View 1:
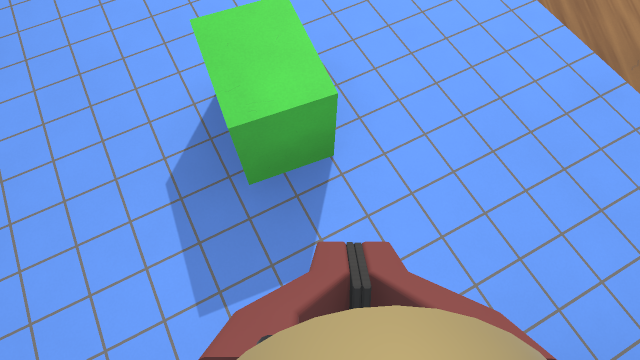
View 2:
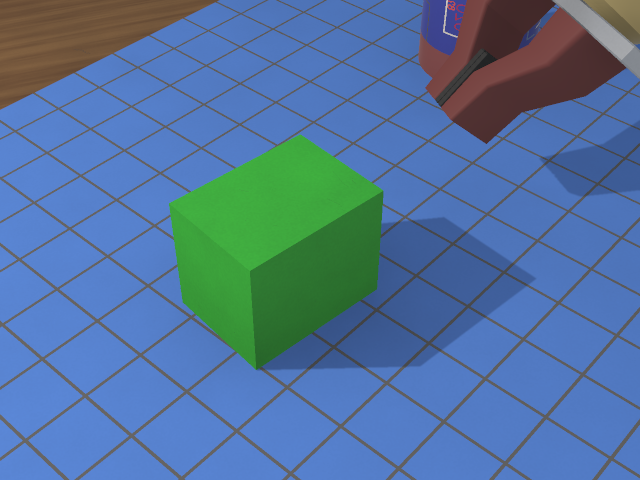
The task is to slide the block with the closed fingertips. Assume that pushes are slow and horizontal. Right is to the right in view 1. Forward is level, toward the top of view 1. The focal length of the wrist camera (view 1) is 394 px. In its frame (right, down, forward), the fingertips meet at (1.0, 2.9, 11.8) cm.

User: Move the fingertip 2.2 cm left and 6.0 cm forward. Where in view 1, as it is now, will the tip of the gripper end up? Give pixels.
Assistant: (287, 110)

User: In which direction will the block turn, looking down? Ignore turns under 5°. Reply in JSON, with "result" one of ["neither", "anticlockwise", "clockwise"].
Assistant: {"result": "neither"}
